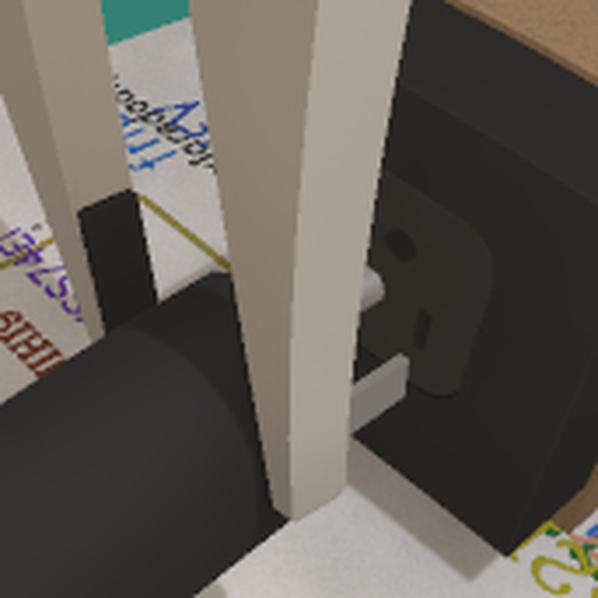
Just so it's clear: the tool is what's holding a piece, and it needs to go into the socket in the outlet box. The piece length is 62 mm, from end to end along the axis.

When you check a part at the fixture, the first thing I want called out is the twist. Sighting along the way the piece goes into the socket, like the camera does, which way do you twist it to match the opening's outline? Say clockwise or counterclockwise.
clockwise
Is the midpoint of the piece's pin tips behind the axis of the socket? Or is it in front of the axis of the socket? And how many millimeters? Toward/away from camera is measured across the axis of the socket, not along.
in front, 7.5 mm
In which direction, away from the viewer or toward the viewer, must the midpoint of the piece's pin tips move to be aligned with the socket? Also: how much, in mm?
away, 7.5 mm
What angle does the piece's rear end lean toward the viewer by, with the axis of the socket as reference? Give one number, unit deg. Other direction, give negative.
-1
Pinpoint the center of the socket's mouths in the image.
(392, 278)
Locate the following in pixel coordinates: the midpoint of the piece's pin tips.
(368, 319)
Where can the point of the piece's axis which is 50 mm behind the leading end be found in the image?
(39, 547)
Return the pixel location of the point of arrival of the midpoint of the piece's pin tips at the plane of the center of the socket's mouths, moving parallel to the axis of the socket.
(434, 276)
